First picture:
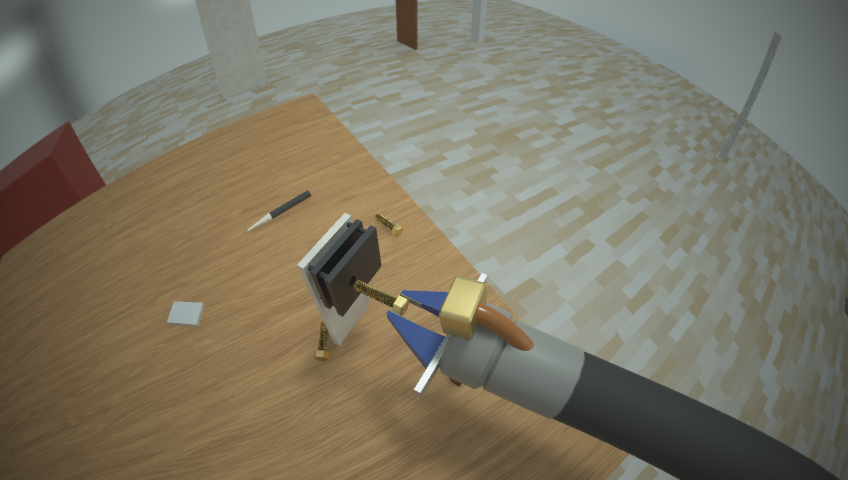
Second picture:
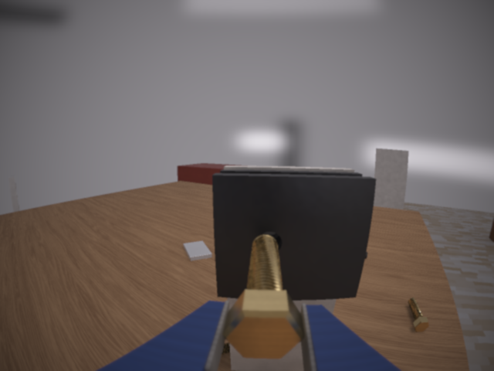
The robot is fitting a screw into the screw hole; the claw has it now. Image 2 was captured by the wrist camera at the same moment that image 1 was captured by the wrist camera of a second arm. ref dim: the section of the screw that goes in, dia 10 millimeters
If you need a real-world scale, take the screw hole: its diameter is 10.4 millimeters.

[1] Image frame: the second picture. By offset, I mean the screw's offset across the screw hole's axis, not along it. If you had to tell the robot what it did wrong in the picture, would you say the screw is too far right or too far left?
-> I'd say it's too far left.
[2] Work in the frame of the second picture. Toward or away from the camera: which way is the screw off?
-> Toward the camera
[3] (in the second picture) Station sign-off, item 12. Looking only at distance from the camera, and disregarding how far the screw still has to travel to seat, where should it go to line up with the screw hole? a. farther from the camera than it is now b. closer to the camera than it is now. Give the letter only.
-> a
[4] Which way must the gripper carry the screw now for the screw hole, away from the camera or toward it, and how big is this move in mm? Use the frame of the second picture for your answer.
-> Away from the camera, 2.0 mm.
